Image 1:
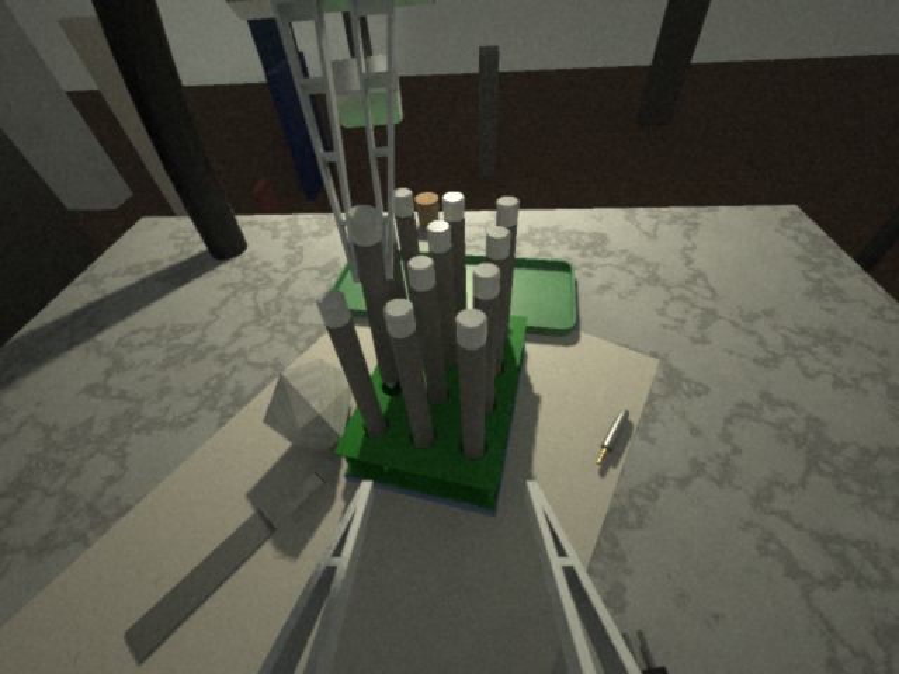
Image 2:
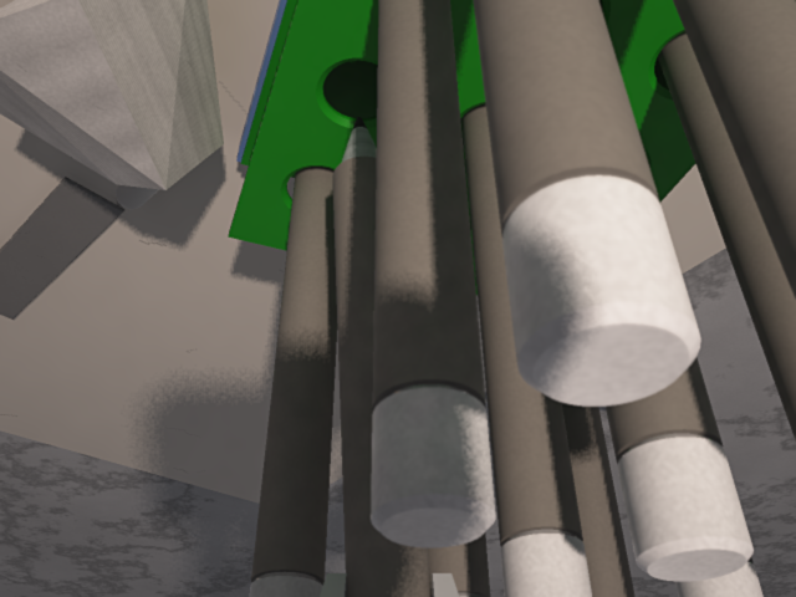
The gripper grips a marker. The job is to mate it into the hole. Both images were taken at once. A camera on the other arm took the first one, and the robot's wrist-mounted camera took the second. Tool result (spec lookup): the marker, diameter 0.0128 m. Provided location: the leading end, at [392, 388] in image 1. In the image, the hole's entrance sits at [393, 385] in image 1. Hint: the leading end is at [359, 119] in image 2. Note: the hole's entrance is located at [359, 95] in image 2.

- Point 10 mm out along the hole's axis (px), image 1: [390, 377]
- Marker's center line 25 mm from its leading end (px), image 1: [388, 368]
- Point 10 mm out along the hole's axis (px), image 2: [358, 124]
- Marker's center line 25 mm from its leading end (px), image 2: [364, 203]
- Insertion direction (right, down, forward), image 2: [0.00, -0.79, 0.61]
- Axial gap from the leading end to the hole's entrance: 3 mm
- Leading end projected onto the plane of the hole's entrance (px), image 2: [359, 111]
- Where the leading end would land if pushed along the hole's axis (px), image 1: [392, 391]

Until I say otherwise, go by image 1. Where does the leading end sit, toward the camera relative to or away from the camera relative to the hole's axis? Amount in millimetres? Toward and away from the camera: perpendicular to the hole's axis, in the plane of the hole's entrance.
4 mm toward

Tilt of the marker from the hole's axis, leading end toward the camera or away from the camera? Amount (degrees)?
5° away

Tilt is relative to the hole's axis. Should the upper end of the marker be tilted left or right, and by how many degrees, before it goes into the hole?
Left, 3 degrees

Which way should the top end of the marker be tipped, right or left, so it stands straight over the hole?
It should be tipped left.

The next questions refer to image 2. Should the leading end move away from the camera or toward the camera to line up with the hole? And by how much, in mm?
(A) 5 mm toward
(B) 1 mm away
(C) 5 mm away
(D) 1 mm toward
A

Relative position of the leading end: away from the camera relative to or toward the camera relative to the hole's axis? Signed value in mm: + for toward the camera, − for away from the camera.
-5
